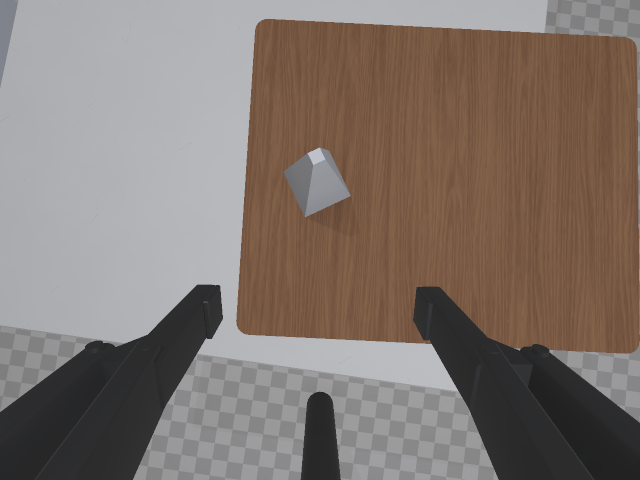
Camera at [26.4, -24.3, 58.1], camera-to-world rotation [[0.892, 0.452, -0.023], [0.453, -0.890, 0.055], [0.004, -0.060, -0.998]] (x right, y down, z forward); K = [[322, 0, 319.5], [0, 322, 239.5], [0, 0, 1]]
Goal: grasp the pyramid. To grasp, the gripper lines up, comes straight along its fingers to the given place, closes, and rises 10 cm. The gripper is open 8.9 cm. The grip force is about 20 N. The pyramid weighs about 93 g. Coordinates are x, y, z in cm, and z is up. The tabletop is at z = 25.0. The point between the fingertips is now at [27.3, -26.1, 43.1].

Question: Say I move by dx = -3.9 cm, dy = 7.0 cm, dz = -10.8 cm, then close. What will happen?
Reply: A finger catches its edge, and pushes it aside.

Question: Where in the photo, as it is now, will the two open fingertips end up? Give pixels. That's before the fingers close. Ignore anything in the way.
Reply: [259, 184] and [369, 185]

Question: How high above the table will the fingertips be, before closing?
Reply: 7.3 cm

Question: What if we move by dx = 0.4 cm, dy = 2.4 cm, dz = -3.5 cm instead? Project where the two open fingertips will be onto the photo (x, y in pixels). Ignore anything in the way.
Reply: [266, 259] and [421, 261]

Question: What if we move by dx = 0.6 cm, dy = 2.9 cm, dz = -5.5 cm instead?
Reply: [278, 253] and [417, 255]

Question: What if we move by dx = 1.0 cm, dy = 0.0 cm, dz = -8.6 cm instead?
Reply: [270, 292] and [392, 293]

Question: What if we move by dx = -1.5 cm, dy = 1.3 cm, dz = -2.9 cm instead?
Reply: [223, 261] and [384, 263]

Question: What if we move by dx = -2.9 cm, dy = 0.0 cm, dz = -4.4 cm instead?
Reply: [201, 270] and [349, 271]

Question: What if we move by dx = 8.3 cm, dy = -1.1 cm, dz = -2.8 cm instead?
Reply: [364, 383] and [528, 384]

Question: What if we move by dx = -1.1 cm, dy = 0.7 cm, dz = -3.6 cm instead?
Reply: [229, 274] and [383, 275]

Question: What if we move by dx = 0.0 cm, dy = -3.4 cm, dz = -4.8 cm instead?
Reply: [219, 341] and [366, 343]
